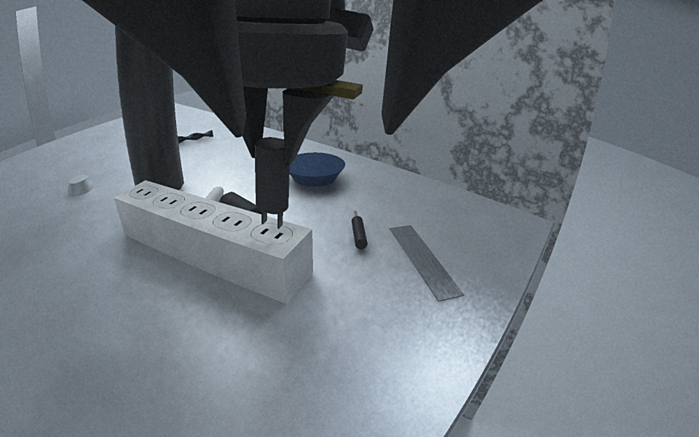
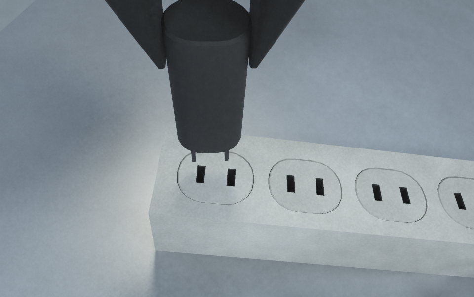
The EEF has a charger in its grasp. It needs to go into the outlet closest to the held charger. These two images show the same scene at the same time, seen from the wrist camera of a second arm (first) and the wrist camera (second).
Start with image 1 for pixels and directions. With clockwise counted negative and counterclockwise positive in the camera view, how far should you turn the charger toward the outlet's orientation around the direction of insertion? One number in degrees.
-6°
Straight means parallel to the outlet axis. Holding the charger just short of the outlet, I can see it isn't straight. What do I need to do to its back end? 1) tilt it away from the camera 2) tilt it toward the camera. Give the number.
1
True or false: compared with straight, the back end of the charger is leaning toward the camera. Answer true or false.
true
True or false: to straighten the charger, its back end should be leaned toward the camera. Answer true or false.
false
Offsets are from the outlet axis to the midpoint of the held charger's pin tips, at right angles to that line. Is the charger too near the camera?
Yes
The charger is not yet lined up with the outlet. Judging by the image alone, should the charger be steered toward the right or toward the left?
Toward the left
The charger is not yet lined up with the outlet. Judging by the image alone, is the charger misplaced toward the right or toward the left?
Toward the right
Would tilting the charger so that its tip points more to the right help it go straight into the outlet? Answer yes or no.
yes
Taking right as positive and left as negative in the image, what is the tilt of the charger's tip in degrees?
-3°
